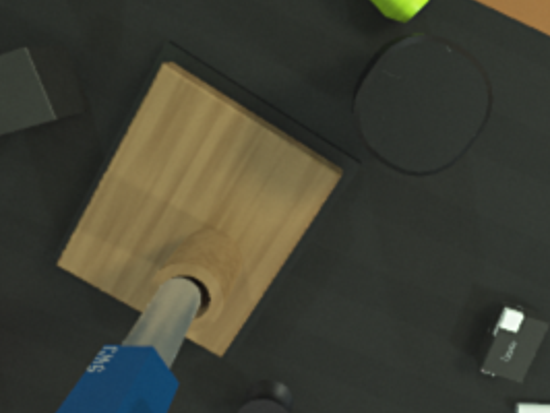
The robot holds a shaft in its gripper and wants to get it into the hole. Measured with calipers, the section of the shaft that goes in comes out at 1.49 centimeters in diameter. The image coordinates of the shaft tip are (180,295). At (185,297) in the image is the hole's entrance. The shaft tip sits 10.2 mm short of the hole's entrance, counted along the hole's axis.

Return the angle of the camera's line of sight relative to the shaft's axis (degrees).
29

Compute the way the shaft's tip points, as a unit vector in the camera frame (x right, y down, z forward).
[-0.01, -0.28, 0.96]

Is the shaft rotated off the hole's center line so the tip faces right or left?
left

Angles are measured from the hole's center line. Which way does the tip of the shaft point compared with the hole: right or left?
Left

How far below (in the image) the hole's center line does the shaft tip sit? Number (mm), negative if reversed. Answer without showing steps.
-5.9

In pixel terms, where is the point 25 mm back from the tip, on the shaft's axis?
(160,331)

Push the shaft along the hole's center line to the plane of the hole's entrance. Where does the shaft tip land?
(188,283)
